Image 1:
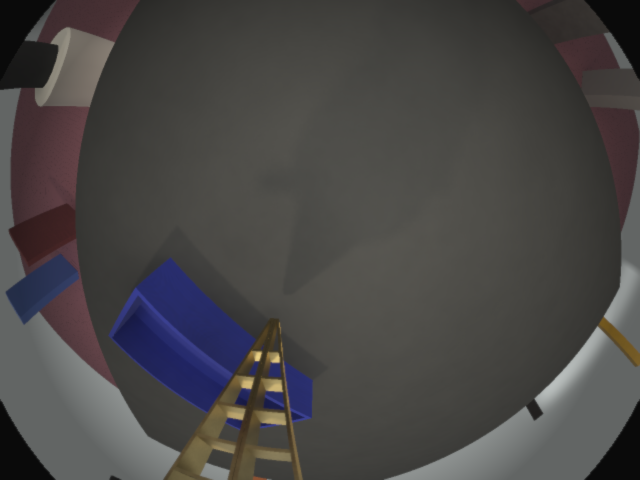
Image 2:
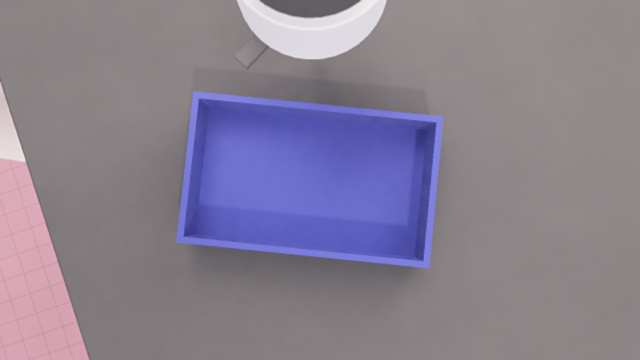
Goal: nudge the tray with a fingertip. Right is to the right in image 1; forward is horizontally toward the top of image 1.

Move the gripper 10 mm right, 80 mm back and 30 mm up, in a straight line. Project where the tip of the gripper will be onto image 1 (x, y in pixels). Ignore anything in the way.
[296, 416]

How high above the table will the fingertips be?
48 mm

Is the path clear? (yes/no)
yes

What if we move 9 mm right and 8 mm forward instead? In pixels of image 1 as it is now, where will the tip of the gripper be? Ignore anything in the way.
[287, 311]
